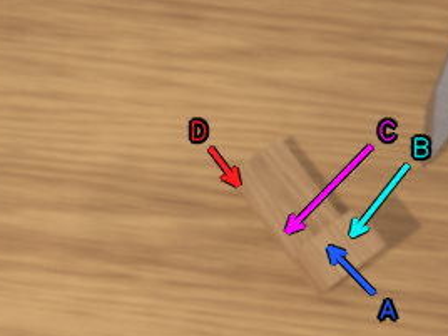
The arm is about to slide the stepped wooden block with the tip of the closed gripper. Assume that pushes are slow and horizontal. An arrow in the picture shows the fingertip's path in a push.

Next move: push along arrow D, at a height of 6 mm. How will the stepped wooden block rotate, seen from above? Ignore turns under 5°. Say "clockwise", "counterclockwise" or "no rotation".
no rotation
